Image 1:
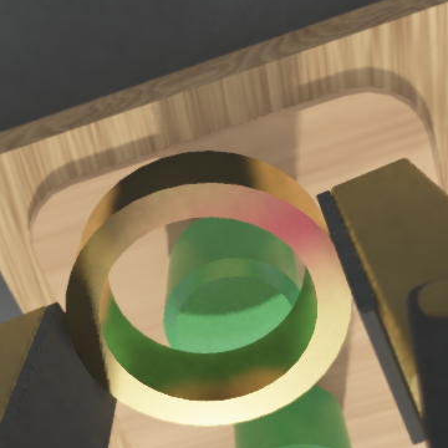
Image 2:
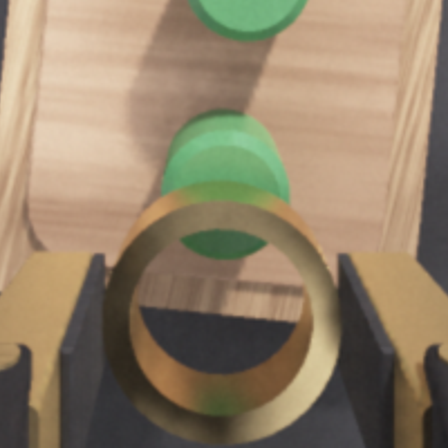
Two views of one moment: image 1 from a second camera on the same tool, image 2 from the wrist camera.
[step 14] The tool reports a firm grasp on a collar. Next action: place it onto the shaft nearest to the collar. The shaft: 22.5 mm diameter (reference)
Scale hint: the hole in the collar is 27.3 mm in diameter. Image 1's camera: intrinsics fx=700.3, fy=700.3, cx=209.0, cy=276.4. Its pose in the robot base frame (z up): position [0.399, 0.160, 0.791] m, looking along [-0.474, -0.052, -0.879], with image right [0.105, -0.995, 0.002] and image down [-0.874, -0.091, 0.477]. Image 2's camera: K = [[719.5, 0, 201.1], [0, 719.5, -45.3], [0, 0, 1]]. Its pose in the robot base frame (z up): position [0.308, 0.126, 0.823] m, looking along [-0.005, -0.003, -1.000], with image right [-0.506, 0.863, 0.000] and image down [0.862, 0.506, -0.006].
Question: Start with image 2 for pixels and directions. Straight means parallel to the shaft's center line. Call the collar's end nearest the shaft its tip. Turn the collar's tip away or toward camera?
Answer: toward
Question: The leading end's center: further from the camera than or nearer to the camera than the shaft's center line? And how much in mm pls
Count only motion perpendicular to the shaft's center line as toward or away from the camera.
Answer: further, 13.0 mm
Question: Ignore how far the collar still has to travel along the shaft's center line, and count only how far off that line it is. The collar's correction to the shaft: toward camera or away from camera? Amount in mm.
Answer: Toward camera, 13.0 mm.
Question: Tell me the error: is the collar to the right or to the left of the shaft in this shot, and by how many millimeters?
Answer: To the left, 2.1 millimeters
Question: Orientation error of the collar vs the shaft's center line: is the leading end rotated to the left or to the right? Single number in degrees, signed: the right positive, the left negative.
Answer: +1
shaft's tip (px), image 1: (235, 329)
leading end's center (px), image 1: (206, 273)
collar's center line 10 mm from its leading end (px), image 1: (208, 311)
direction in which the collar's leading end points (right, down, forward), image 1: [-0.03, -0.49, 0.87]
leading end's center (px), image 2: (220, 289)
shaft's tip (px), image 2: (226, 199)
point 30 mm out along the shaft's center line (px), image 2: (233, 276)
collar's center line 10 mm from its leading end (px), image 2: (221, 318)
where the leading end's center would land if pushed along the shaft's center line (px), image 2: (219, 276)
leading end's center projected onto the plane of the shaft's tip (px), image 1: (206, 256)
